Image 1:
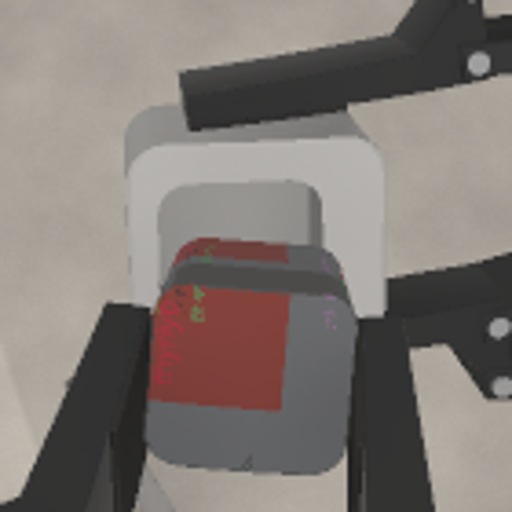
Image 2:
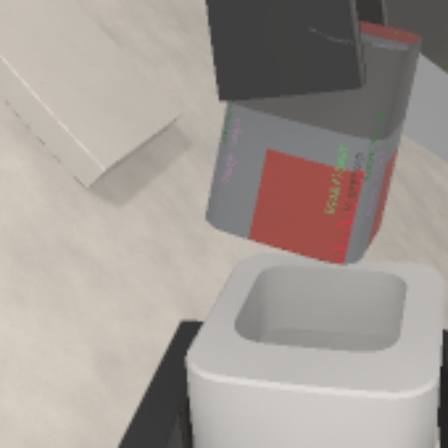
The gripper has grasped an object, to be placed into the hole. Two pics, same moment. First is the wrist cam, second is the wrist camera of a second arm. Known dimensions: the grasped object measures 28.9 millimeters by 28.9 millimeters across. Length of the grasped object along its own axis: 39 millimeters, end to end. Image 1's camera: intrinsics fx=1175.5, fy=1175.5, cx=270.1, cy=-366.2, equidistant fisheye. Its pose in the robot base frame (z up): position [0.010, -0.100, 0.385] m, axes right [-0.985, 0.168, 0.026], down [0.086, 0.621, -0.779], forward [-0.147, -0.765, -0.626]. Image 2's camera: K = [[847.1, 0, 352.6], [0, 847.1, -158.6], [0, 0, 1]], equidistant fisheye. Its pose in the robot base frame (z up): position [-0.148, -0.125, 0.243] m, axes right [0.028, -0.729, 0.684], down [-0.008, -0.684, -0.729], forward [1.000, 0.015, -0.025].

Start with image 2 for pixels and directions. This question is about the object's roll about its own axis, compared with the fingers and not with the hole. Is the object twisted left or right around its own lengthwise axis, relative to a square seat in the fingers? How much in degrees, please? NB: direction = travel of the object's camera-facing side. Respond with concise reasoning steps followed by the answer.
Across its leading end, its midline runs from [224, 202] to [371, 244]
Square in the fingers, that would run from [223, 203] to [371, 243]
So it's rolled about 2° left
So: left, 2°
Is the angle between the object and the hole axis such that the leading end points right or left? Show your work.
Leading end at [296, 223]
20 mm back along its center line: [317, 124]
If it were straight, that would be at [295, 125]
The difference has a component of 22.2 px right
At about 5.53 px/mm, that's 22.2 / 5.53 = 4.0 mm
Its rear end leans asin(4.0 / 20) = 12° that way, so its leading end points left
So: left
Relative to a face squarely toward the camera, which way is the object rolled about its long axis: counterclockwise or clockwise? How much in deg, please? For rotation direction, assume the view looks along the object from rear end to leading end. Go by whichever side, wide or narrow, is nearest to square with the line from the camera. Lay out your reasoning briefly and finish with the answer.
Across its leading end, its midline runs from [224, 202] to [371, 244]
Square to the camera, that would run from [220, 206] to [372, 238]
So it's rolled about 12° clockwise
So: clockwise, 12°
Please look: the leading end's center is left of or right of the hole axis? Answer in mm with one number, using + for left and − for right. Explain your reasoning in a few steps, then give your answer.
Leading end at [296, 223], hole at [324, 305]
Gap along the axis ≈ 17.9 mm
Pushed straight in, it lands at [297, 303]
Its miss has a component of 26.5 px left
Scale that way ≈ 5.2 px/mm
Offset = 26.5 / 5.2 = 5.1 mm
So: 5.1
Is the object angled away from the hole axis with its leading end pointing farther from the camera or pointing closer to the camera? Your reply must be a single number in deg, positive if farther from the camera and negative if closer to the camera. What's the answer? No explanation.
-6
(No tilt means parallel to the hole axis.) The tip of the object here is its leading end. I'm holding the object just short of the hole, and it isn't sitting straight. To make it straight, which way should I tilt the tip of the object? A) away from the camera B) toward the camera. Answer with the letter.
A
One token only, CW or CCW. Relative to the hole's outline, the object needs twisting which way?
CCW
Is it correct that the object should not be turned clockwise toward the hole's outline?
Yes
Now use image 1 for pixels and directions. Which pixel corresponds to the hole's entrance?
[241, 257]
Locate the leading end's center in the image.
[253, 319]
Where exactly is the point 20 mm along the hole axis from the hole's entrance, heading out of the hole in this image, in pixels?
[254, 298]
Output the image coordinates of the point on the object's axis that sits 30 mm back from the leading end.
[251, 366]
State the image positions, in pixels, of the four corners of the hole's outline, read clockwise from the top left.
[156, 184], [322, 177], [322, 323], [161, 331]
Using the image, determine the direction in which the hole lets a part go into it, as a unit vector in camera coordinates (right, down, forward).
[-0.13, 0.15, 0.98]
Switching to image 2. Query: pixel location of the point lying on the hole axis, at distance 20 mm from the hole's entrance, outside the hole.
[323, 215]
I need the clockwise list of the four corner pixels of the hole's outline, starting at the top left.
[263, 262], [408, 272], [397, 354], [226, 338]
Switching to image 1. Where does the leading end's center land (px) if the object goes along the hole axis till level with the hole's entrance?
[242, 281]
